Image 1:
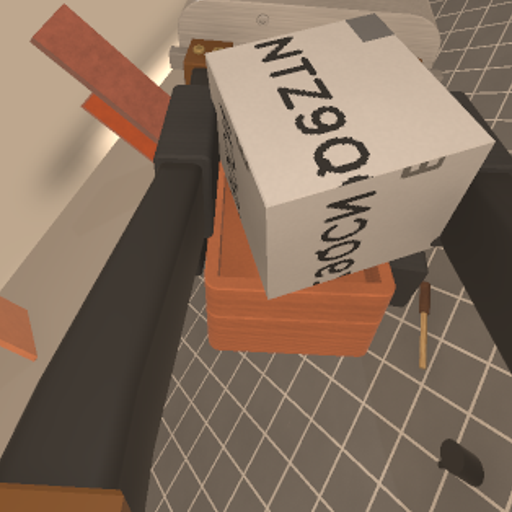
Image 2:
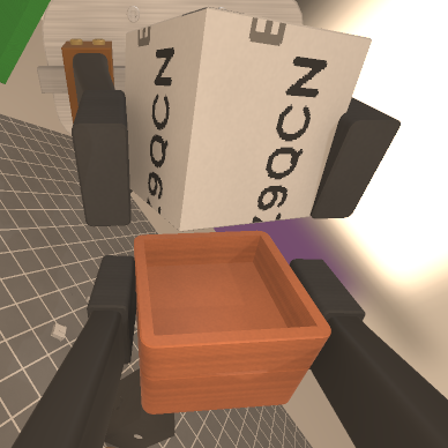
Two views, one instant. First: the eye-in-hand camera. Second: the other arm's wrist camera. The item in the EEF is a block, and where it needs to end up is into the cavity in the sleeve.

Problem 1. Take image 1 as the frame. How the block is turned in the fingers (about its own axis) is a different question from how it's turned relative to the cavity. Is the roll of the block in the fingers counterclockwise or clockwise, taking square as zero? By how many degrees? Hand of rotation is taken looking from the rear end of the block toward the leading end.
Counterclockwise, 18.2 deg
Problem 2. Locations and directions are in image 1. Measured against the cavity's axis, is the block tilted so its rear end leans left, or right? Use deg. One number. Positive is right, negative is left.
-2.0
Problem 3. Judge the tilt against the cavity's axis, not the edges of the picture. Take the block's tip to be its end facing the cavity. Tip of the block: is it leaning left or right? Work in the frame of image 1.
Right.
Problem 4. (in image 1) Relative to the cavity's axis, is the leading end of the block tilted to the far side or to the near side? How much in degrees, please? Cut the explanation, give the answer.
Far side, 9.4 deg
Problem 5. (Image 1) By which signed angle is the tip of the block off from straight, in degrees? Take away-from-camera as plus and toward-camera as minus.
+9.4°
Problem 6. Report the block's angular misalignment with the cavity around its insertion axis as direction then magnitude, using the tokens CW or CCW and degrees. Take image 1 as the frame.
CCW 17.9
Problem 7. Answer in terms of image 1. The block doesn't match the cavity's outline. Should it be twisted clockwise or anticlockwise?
clockwise
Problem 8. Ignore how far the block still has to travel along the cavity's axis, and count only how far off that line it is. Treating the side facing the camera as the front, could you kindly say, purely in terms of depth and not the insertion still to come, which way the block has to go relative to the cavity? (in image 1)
Toward the back
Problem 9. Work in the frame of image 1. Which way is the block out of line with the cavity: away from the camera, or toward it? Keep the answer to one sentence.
It is out of line toward the camera.
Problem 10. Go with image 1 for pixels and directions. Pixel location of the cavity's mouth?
(293, 214)
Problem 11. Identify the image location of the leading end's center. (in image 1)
(316, 200)
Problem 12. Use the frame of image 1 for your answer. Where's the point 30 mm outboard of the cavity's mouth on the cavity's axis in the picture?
(305, 131)
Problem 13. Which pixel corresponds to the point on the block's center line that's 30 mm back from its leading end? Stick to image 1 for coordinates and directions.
(328, 110)
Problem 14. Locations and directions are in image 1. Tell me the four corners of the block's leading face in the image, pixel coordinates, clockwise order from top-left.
(220, 162), (352, 126), (432, 248), (267, 300)
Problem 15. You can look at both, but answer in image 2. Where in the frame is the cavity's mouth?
(217, 276)
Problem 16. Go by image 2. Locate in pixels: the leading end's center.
(207, 199)
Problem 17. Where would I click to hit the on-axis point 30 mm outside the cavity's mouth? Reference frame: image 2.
(237, 172)
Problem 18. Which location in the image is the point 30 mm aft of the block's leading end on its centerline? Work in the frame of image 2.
(230, 63)
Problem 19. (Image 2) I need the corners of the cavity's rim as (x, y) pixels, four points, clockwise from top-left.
(143, 239), (260, 235), (317, 326), (154, 335)
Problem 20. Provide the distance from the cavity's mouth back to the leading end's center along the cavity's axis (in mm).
18.3 mm
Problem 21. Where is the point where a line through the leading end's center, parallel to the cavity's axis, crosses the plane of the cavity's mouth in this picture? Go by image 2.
(200, 253)
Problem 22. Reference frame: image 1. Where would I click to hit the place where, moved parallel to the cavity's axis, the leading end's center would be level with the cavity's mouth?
(306, 248)
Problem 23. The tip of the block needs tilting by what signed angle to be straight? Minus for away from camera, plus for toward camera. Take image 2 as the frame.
-9.6°
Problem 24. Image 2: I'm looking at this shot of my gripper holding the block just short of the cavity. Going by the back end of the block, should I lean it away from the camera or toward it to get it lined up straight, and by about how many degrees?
Toward the camera, 9.6°
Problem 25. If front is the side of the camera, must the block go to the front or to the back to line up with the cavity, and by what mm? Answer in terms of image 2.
To the front, 9.3 mm.
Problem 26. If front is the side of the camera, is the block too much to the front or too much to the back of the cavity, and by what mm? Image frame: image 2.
Too much to the back, 9.3 mm.
